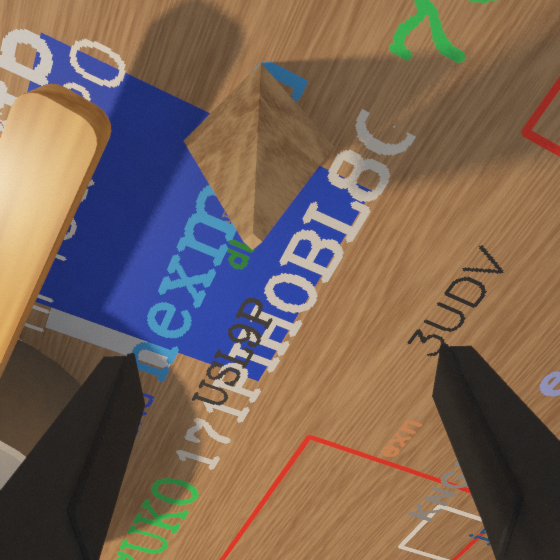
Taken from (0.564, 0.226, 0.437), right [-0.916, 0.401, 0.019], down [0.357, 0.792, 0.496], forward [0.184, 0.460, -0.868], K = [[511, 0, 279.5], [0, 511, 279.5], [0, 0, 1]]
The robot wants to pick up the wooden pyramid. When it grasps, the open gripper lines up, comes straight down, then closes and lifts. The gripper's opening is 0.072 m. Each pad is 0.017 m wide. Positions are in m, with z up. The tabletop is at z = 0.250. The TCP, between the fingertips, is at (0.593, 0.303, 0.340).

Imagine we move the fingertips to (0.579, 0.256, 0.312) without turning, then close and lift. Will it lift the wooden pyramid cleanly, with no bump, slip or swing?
No

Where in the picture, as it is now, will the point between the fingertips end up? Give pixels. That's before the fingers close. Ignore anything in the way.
(263, 144)

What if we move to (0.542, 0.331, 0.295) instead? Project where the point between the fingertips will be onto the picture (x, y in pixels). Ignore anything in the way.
(460, 293)

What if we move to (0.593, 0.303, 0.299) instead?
(286, 287)
